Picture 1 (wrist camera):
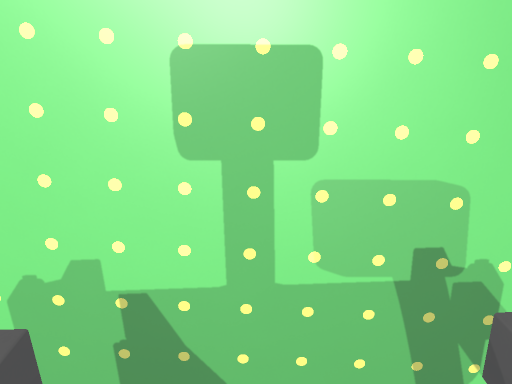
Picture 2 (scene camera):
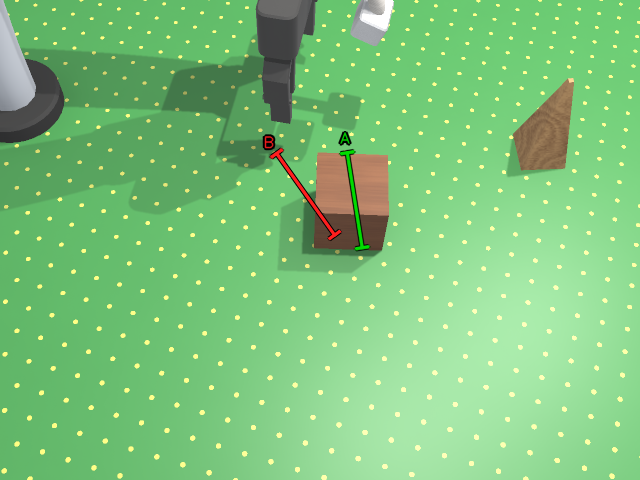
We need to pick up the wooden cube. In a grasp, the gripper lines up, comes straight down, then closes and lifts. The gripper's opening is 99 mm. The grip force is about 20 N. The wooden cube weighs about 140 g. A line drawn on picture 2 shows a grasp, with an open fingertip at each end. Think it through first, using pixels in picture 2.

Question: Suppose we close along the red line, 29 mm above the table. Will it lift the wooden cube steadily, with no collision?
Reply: Open fingertips: (276, 153) and (334, 235)
Way in: a finger hits the wooden cube at (347, 214).
Answer: No
